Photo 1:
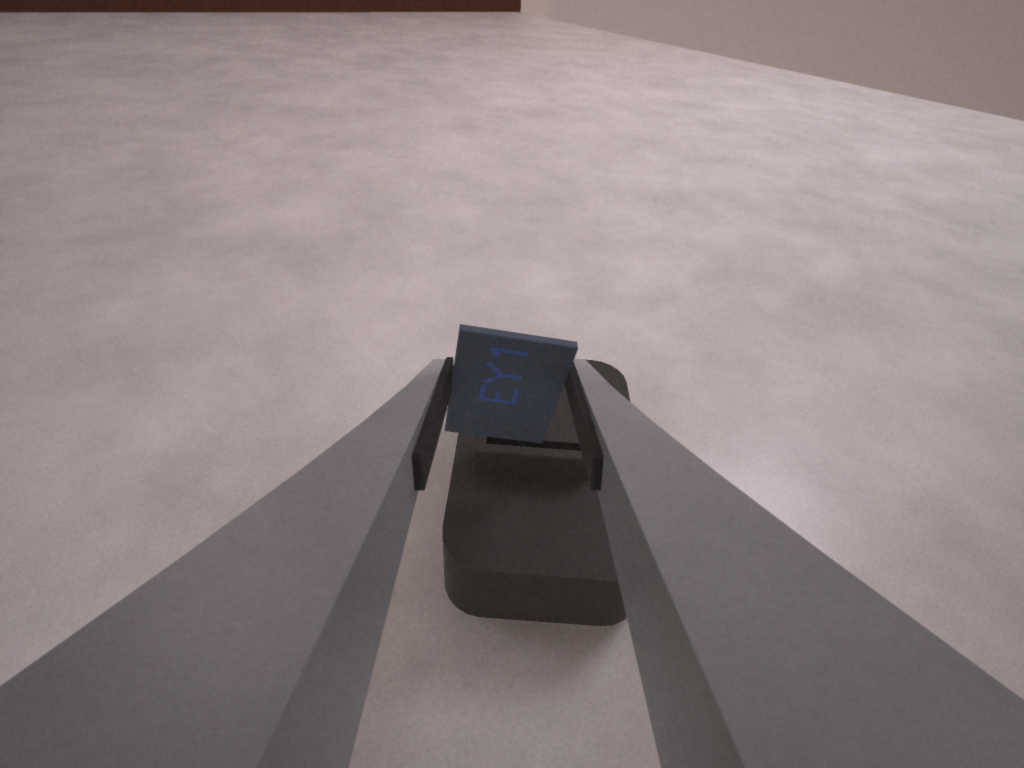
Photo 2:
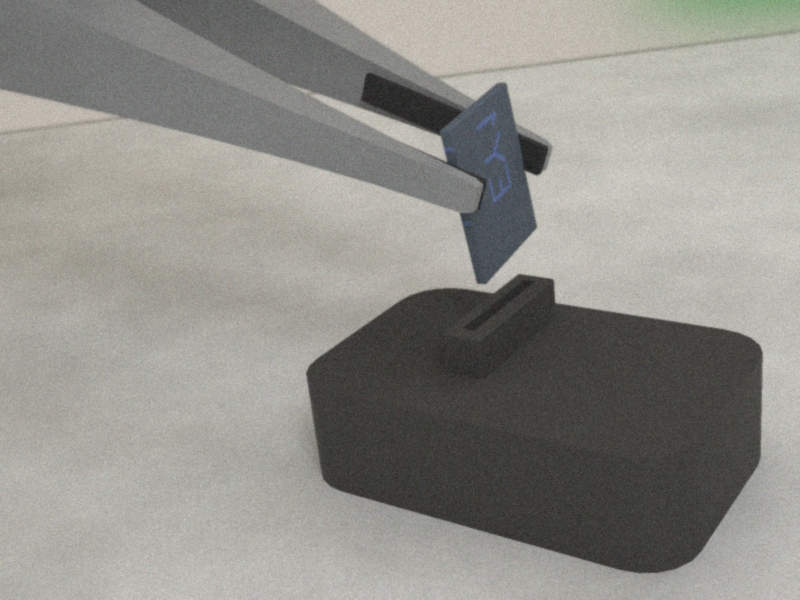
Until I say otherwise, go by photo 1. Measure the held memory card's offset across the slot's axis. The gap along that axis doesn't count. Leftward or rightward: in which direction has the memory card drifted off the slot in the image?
Leftward

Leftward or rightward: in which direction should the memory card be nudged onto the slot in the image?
Rightward

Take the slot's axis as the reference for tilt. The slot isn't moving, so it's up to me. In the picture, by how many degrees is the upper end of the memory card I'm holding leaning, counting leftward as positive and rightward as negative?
-7°

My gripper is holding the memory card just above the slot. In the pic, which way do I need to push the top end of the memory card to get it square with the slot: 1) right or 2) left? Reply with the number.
2

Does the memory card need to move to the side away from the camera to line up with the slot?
Yes

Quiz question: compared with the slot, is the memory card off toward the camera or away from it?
Toward it

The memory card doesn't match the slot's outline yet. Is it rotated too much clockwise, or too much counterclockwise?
It's rotated too much counterclockwise.

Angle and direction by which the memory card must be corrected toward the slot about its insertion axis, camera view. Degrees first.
2° clockwise

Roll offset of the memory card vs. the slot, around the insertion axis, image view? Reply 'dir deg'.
ccw 2

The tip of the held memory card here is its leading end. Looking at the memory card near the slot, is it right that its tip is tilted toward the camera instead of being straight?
No

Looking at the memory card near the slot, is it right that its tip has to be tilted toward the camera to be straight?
Yes

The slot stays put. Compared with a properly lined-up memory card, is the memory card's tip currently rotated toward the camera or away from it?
The tip is rotated 5° away from the camera.
